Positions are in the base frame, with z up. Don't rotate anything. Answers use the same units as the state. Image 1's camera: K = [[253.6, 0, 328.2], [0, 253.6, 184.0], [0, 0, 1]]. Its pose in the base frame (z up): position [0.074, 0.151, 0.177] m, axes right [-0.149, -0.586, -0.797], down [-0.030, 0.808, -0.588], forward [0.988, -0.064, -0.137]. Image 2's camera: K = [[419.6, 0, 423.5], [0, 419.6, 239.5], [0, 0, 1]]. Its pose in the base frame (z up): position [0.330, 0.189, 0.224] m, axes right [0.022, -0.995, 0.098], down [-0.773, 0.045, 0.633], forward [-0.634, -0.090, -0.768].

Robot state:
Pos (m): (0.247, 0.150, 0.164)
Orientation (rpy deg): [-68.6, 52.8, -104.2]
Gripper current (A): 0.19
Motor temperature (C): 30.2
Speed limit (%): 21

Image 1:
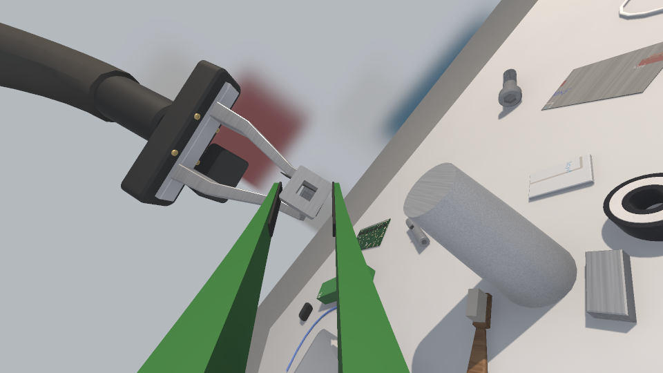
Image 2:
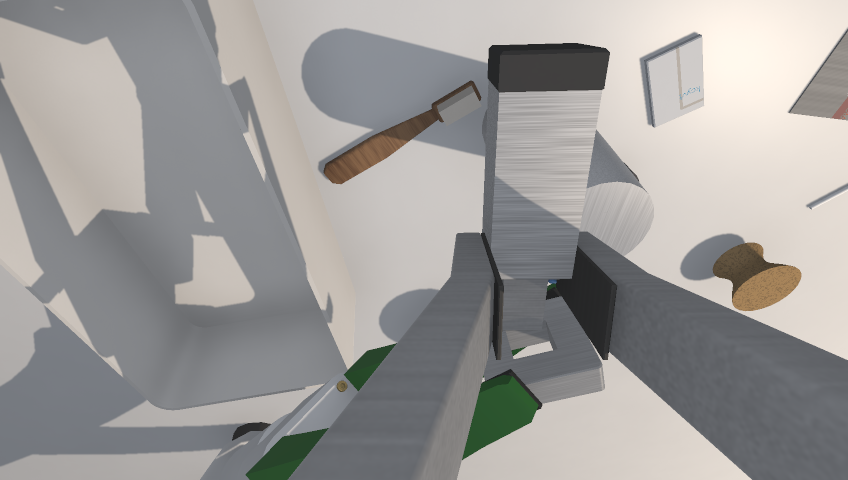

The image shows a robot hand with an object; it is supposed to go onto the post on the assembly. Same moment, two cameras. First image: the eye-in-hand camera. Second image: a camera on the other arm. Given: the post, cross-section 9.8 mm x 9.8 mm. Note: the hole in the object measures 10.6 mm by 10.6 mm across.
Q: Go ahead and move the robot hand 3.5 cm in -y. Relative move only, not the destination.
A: (0.000, -0.035, 0.000)
